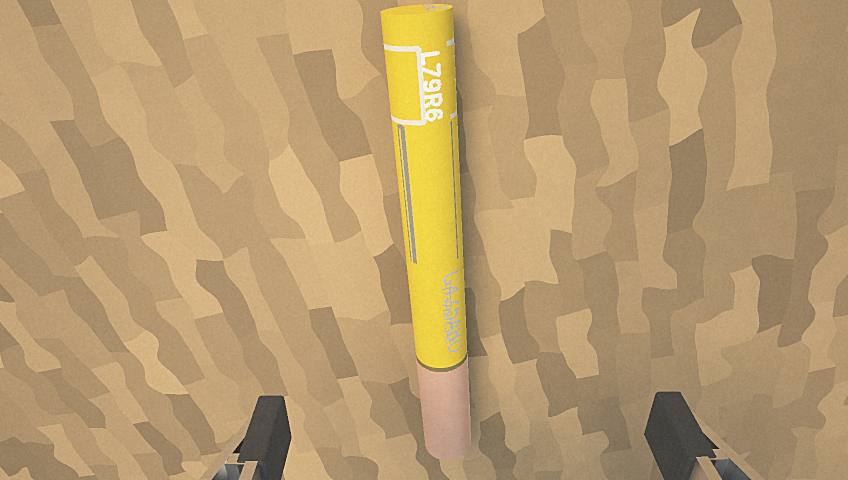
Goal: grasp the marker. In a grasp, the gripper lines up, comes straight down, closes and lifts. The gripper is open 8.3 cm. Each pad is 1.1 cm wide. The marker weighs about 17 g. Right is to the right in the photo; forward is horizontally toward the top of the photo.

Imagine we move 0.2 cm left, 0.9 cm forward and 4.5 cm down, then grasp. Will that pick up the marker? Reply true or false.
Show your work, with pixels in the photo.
Open fingertips: (309, 276) and (590, 273)
Their height above the table: 0.4 cm
Way in: clear.
The fingers overlap it by 1.2 cm from their tips.
Width at the pads: 1.6 cm
Once gripped, the pads press on it head-on.
Weight: about 17 g
Center of mass: (435, 275), 0.3 cm horizontally from the middle of where it's gripped
The pads can hold that.
Answer: true

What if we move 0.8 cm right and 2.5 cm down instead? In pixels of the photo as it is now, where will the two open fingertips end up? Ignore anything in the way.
(338, 344) and (644, 341)

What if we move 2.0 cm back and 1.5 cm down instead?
(309, 425) and (613, 422)

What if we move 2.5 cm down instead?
(307, 345) and (615, 342)
